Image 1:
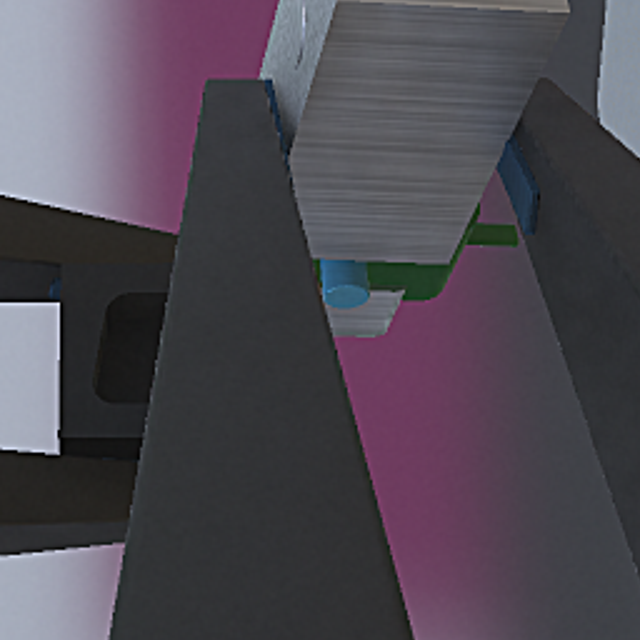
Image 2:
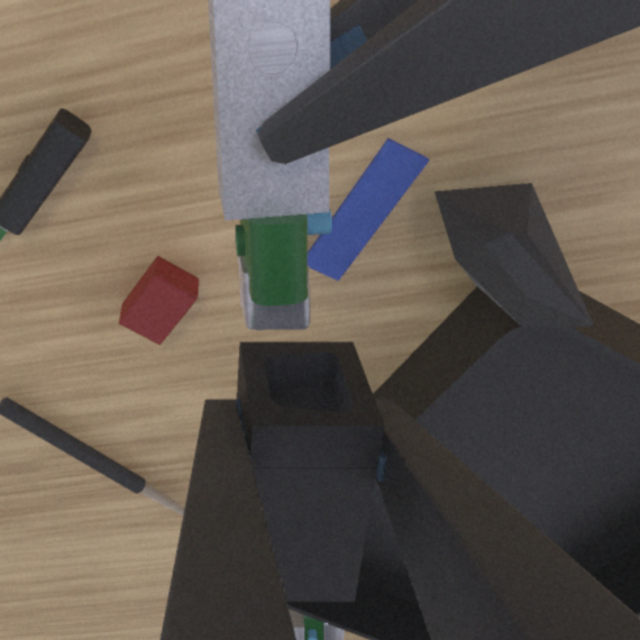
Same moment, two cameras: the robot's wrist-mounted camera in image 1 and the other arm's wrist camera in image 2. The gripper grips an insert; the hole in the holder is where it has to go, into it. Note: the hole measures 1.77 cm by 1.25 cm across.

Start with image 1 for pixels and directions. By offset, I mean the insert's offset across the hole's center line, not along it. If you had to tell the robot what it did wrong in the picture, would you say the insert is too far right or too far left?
I'd say it's too far right.

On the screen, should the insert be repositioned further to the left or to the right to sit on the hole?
It should be repositioned further to the left.

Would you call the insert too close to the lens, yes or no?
No

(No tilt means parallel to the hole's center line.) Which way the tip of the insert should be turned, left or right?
It should be turned to the right.

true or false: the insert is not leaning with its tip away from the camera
true

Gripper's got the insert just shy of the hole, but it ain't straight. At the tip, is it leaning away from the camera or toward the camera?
Toward

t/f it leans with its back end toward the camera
false
